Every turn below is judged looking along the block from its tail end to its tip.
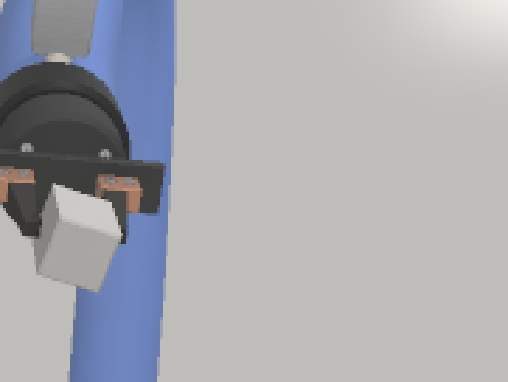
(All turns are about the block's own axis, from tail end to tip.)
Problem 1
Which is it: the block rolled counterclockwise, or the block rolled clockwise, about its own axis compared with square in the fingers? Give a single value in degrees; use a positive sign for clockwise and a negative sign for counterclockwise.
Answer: -14
